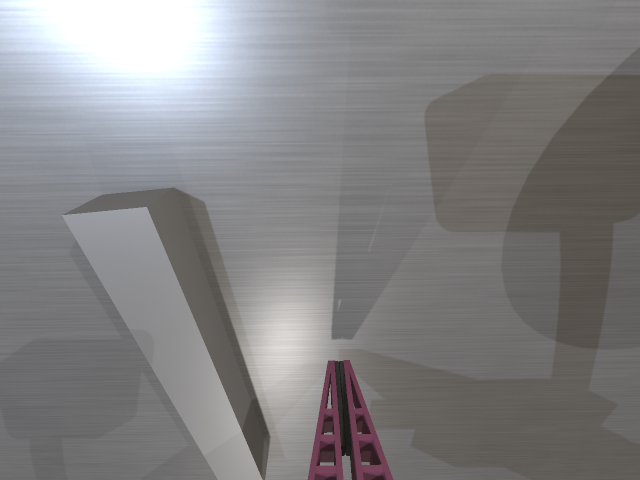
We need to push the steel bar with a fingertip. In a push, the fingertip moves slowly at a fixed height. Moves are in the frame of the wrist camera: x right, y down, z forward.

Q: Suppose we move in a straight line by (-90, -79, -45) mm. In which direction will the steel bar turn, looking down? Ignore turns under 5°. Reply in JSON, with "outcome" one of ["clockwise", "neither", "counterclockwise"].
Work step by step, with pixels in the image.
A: The push goes from (338, 365) to (71, 184).
In the image, it goes mostly left.
The center of mass is at (204, 377).
The push's line passes above the center of mass.
Pushing left, above the center of mass, turns it counterclockwise.
Answer: {"outcome": "counterclockwise"}
